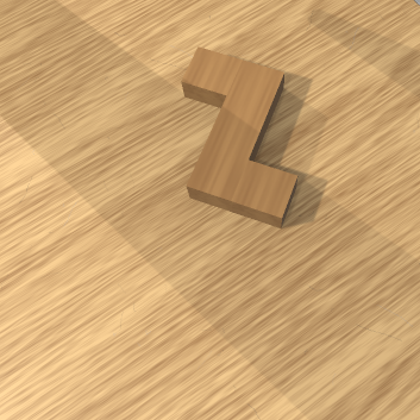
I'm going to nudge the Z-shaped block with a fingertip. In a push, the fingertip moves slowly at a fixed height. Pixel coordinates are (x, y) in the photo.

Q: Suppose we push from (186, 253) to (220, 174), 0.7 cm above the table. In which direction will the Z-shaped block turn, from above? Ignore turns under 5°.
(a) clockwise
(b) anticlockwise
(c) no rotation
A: c

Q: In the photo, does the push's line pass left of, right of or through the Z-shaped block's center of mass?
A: Through it

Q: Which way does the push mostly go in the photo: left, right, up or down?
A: up
